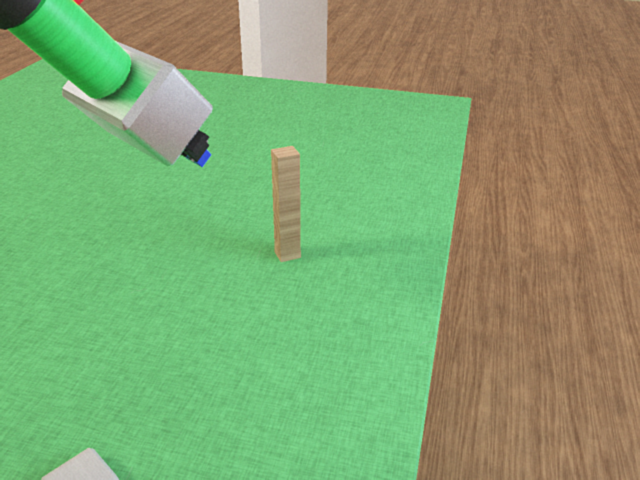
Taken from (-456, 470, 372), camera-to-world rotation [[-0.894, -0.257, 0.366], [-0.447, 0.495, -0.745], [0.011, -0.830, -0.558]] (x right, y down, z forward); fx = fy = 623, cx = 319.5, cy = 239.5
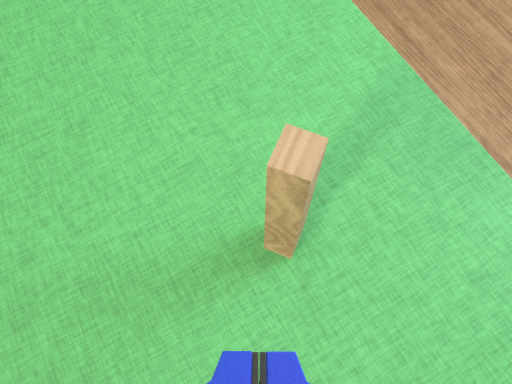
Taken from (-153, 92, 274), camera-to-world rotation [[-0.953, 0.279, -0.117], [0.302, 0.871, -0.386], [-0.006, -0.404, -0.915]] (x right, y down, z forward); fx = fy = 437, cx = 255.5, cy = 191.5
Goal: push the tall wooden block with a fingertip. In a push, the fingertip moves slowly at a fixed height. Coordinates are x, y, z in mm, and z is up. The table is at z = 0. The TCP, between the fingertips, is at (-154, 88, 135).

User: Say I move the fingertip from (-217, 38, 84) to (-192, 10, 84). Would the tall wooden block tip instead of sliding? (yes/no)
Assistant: yes
